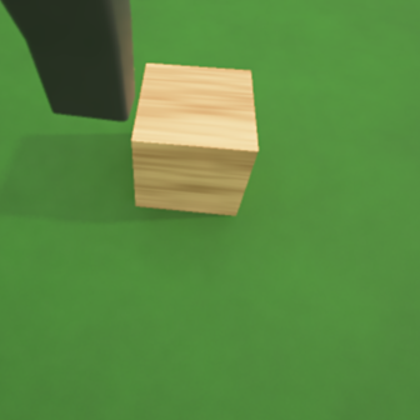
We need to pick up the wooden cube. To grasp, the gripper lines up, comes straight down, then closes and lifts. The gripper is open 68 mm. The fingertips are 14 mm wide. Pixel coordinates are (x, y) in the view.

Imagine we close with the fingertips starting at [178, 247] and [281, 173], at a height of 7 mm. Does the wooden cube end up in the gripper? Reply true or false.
false
